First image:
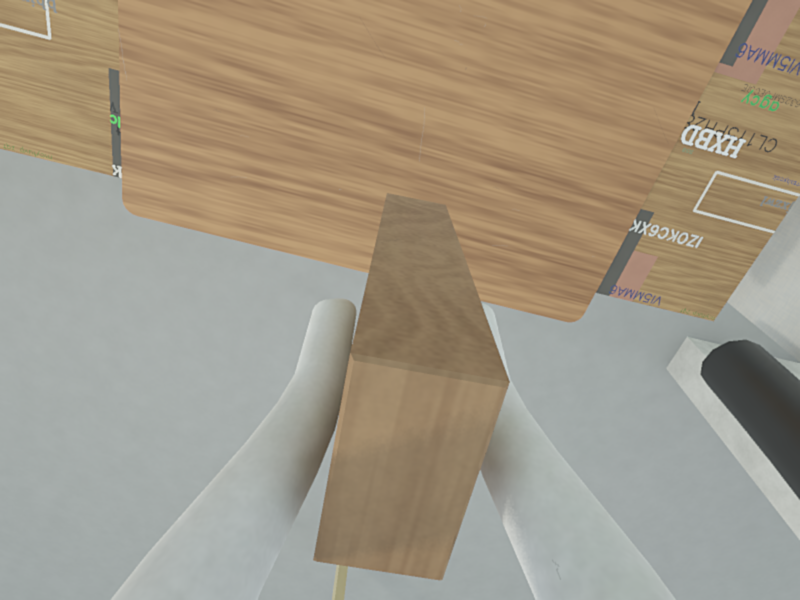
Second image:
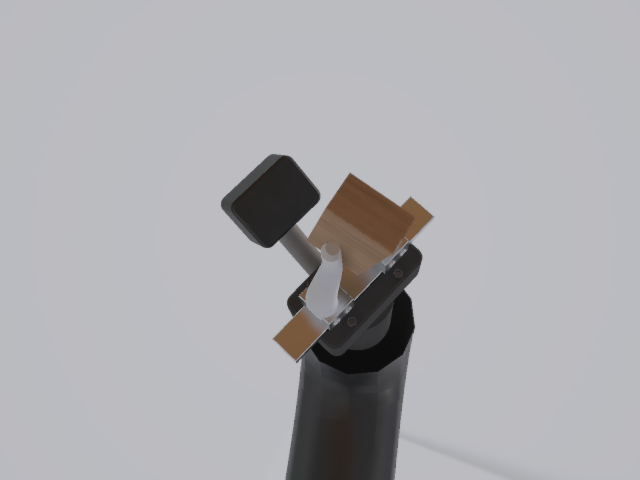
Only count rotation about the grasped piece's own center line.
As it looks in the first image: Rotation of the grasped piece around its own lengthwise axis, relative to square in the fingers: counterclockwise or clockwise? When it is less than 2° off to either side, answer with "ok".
Clockwise

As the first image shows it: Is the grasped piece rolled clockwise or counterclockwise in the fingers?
Clockwise
